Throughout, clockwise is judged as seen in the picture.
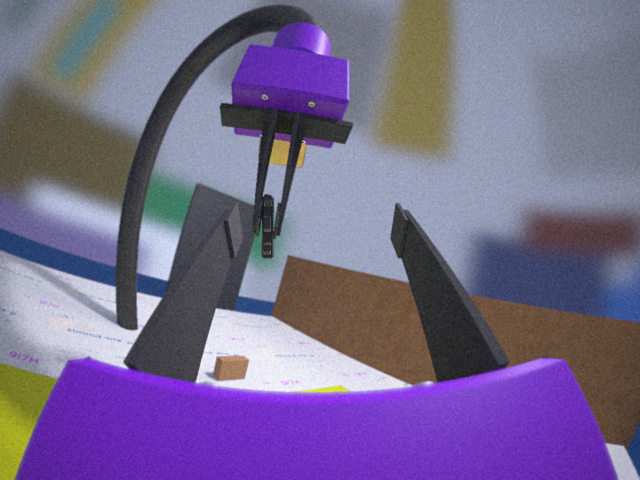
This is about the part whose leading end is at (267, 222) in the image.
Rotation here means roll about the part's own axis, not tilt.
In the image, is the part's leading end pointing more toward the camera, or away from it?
Toward
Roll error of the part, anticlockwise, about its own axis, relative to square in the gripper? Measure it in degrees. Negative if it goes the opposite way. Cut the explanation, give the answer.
7
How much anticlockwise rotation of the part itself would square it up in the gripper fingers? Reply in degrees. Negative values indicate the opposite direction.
-7
